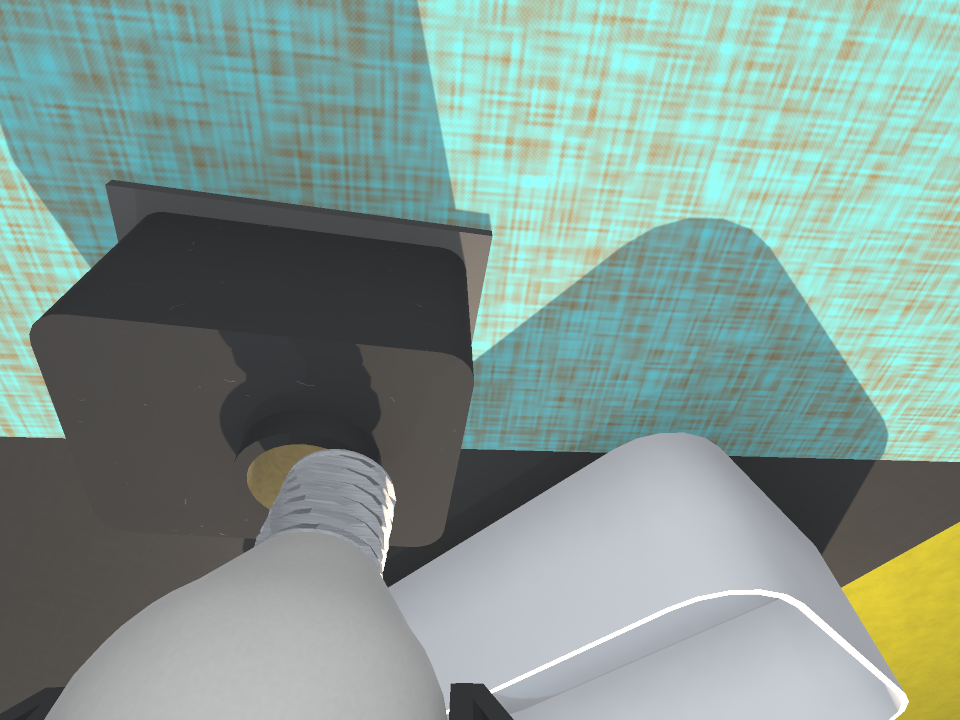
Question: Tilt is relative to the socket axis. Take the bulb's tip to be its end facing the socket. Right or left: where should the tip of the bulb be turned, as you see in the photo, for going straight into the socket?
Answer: left
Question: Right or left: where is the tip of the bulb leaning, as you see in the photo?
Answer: right
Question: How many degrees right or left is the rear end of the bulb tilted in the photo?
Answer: 5° left.
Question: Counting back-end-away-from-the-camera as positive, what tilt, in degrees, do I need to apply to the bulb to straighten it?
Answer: 8 degrees
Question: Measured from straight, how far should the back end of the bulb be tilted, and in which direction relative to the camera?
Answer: 8°, away from the camera
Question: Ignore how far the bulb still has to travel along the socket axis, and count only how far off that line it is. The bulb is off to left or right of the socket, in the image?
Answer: Right
